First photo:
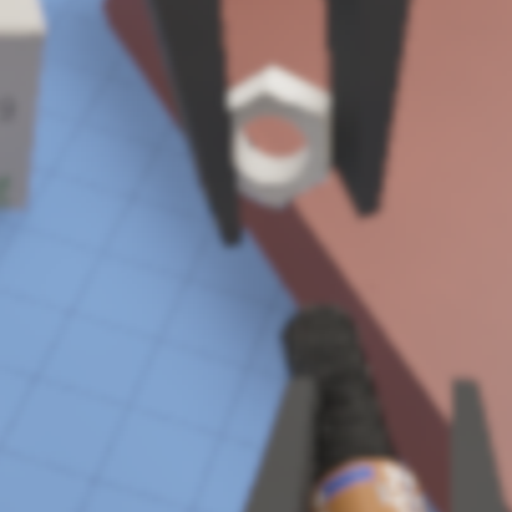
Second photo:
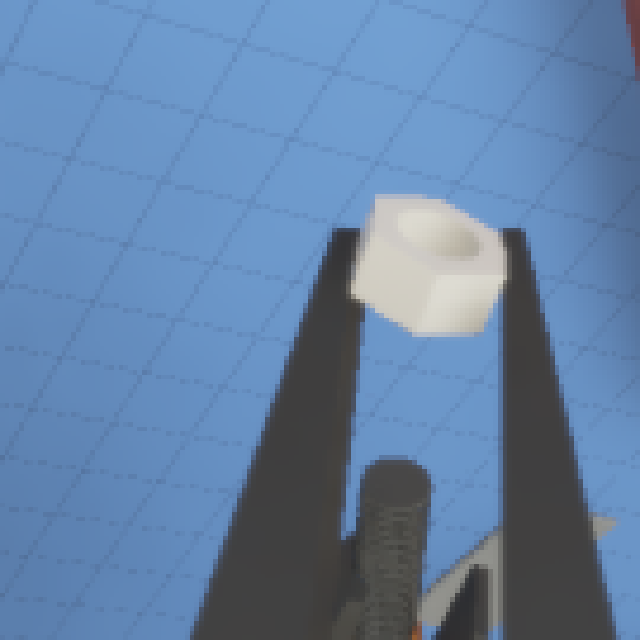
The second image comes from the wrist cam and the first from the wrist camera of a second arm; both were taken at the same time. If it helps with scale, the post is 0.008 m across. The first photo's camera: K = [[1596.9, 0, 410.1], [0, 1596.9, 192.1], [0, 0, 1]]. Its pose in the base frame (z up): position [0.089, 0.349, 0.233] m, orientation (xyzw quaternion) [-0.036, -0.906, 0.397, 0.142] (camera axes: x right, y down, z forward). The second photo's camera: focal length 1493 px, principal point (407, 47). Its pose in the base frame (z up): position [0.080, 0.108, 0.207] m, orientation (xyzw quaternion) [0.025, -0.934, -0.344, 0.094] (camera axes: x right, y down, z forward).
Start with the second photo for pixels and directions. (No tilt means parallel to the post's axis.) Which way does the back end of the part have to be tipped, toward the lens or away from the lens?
Toward the lens
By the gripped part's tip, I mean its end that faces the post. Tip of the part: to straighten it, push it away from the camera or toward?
Away
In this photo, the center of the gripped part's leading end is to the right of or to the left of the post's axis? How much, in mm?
0 mm
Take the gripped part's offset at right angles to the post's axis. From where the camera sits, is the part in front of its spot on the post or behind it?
in front
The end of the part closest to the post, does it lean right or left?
It leans left.
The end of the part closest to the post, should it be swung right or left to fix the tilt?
It should be swung right.
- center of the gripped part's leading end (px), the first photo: (271, 150)
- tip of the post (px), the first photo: (317, 332)
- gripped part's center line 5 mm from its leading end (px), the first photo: (275, 133)
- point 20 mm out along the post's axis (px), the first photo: (286, 220)
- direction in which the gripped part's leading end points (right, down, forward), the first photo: [-0.03, 0.43, -0.90]
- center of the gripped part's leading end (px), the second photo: (415, 295)
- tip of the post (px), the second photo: (396, 481)
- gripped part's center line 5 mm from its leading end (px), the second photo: (432, 250)
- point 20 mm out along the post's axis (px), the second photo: (411, 337)
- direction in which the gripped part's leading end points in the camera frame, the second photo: [-0.32, 0.88, 0.34]
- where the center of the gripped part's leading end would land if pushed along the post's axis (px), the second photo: (393, 509)
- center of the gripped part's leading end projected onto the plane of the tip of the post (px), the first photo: (313, 303)
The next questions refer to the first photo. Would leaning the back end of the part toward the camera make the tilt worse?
No
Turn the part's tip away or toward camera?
away
